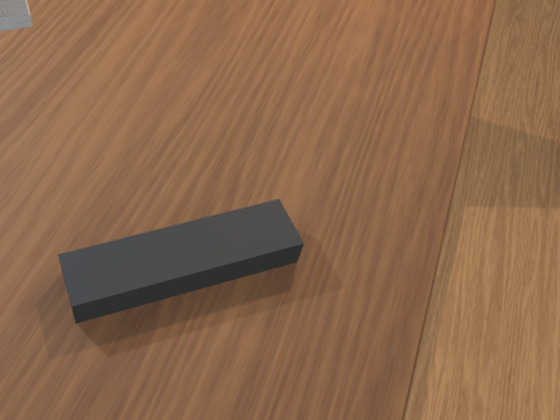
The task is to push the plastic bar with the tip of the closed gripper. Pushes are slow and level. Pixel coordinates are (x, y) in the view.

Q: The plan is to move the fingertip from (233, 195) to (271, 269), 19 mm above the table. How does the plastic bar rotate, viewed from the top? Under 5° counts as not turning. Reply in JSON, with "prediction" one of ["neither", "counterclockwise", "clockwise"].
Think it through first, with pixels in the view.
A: In the view, it goes mostly down.
The center of mass is at (182, 258). Projected to the push's height, it's at (182, 253).
The push's line passes right of the center of mass.
Pushing down, right of the center of mass, turns it clockwise.
Answer: {"prediction": "clockwise"}
